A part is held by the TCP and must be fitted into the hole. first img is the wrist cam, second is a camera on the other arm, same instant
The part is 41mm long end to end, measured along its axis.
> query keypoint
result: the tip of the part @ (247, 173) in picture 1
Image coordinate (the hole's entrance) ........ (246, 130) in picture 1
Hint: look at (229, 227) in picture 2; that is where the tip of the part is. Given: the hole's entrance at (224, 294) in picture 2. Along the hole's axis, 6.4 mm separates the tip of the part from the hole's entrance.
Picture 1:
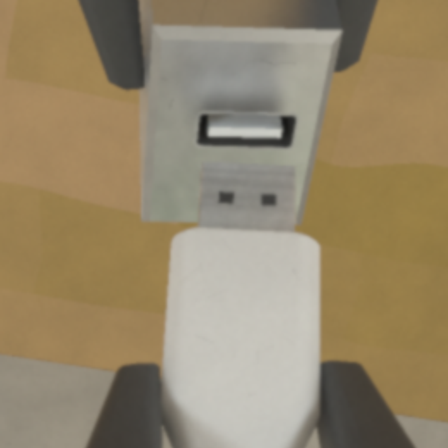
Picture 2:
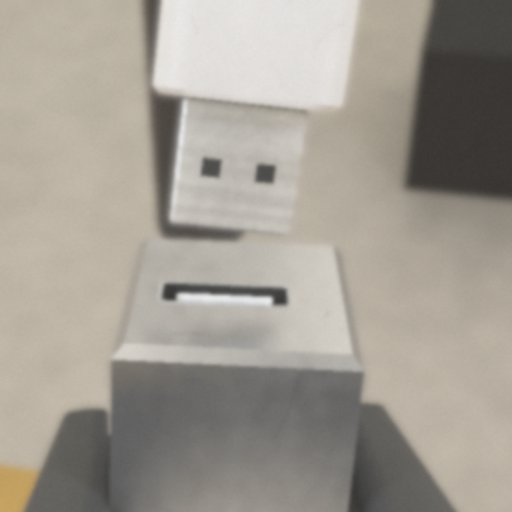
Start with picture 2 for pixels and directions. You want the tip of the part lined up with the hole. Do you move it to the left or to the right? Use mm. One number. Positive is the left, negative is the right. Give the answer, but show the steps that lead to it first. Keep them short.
Tip at (229, 227), hole at (224, 294)
Gap along the axis ≈ 6.4 mm
Pushed straight in, it lands at (225, 287)
Its miss has a component of 0.8 px to the right
Scale that way ≈ 9.82 px/mm
Offset = 0.8 / 9.82 = 0.1 mm
Final answer: +0.1
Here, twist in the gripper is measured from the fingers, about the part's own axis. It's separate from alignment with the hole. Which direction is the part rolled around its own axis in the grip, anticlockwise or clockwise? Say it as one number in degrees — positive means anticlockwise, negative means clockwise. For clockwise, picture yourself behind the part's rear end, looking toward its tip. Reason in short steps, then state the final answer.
Across its tip, its midline runs from (169, 220) to (288, 234)
Square in the fingers, that would run from (169, 220) to (288, 234)
So it's rolled about 0°
Final answer: 0
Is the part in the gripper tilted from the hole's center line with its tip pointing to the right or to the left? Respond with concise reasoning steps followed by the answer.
Tip at (229, 227)
20 mm back along its center line: (257, 14)
If it were straight, that would be at (241, 15)
The difference has a component of 16.1 px to the right
At about 10.78 px/mm, that's 16.1 / 10.78 = 1.5 mm
Its rear end leans asin(1.5 / 20) = 4° that way, so its tip points to the left
Final answer: left
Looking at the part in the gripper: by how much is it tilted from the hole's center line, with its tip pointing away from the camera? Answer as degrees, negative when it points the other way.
-12
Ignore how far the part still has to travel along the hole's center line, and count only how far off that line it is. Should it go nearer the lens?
Yes
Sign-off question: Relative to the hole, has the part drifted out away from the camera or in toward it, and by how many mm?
Out away from the camera, 1.8 mm
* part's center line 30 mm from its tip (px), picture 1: (239, 379)
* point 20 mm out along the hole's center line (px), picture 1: (257, 236)
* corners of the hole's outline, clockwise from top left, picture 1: (199, 113), (297, 115), (291, 147), (196, 145)
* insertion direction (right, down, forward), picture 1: [-0.01, -0.79, 0.61]
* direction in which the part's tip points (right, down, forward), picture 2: [-0.10, 0.94, 0.31]
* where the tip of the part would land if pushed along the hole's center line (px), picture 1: (243, 141)
